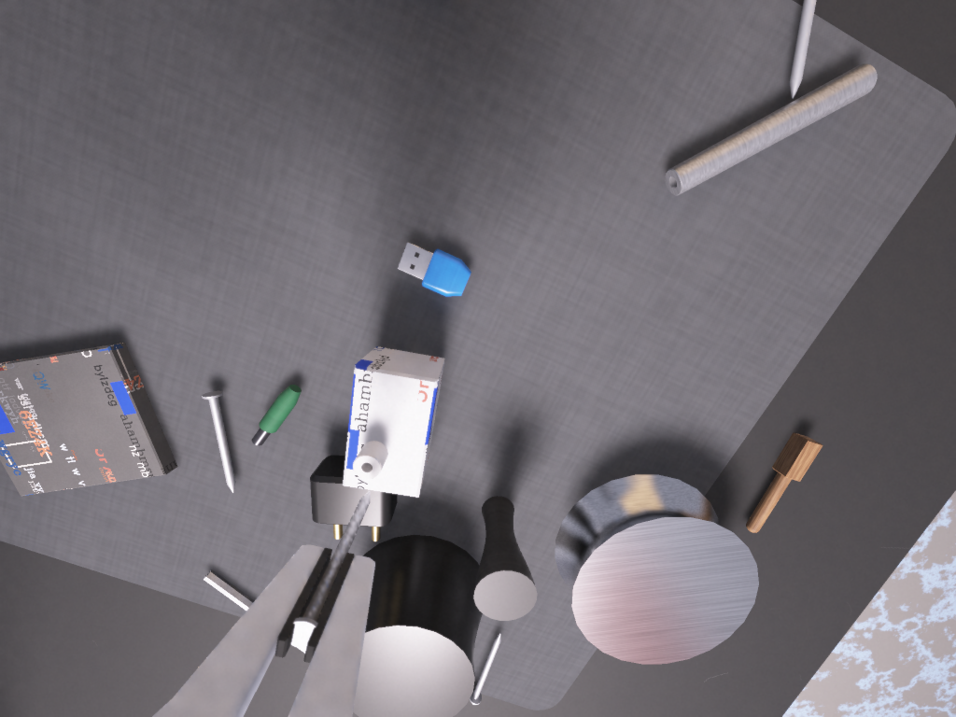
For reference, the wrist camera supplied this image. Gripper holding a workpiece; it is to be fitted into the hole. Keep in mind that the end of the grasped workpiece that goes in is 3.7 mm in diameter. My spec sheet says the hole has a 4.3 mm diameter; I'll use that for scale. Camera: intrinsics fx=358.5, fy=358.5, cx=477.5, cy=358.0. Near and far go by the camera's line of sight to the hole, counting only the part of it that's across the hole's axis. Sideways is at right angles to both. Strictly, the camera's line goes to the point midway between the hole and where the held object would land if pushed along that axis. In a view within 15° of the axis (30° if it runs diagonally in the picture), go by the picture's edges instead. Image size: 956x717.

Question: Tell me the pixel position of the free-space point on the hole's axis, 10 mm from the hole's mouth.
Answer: (358, 483)
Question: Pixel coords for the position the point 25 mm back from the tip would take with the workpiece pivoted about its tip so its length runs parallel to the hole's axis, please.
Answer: (346, 541)
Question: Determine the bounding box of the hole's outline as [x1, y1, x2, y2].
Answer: [361, 462, 372, 472]
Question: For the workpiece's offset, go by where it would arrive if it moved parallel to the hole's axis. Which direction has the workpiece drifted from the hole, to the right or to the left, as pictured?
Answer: It has drifted to the right.
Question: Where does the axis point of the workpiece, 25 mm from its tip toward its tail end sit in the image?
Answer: (346, 541)
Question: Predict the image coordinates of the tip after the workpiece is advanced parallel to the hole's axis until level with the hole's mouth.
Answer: (372, 486)
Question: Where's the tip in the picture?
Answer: (369, 491)
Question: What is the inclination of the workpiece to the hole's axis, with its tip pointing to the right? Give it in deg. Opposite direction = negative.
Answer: 0
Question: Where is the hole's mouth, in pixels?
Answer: (366, 467)
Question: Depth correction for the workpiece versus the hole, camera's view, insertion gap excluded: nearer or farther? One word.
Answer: nearer
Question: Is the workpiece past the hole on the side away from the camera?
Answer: Yes
